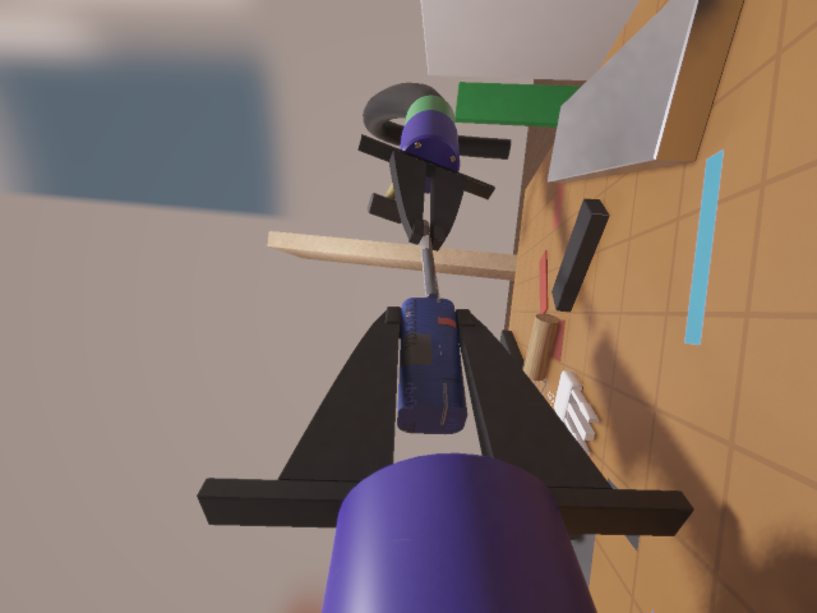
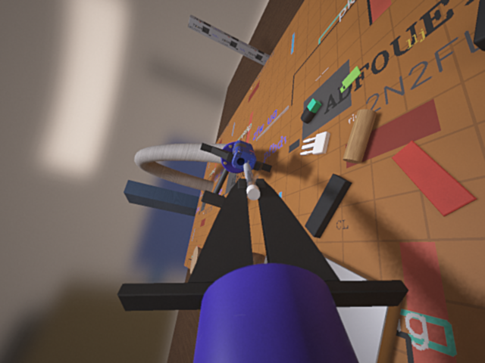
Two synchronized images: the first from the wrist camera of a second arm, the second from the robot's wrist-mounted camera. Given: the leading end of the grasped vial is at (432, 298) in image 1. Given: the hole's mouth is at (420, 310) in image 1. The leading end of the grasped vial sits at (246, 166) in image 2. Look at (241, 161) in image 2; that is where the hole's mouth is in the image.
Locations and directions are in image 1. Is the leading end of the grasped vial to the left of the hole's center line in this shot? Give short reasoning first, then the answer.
Tip at (432, 298), hole at (420, 310)
Gap along the axis ≈ 10.2 mm
Pushed straight in, it lands at (433, 310)
Its miss has a component of 12.8 px to the right
Scale that way ≈ 1.81 px/mm
Offset = 12.8 / 1.81 = 7.1 mm
=> no
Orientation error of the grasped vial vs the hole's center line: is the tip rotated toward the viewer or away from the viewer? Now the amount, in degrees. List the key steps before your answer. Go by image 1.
Tip at (432, 298)
50 mm back along its center line: (427, 255)
If it were straight, that would be at (430, 249)
The difference has a component of 5.8 px away from the viewer
At about 1.22 px/mm, that's 5.8 / 1.22 = 4.8 mm
Its rear end leans asin(4.8 / 50) = 6° that way, so its tip points toward the viewer
=> 6 degrees toward
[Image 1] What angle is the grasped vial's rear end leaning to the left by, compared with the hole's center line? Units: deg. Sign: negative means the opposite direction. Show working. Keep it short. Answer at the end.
Tip at (432, 298)
50 mm back along its center line: (427, 255)
If it were straight, that would be at (430, 249)
The difference has a component of 2.9 px to the left
At about 1.46 px/mm, that's 2.9 / 1.46 = 2.0 mm
Its rear end leans asin(2.0 / 50) = 2° that way, so its tip points to the right
=> 2
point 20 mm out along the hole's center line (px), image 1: (420, 286)
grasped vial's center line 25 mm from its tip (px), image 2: (248, 171)
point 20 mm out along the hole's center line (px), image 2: (241, 167)
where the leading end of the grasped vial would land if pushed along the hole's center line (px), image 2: (246, 163)
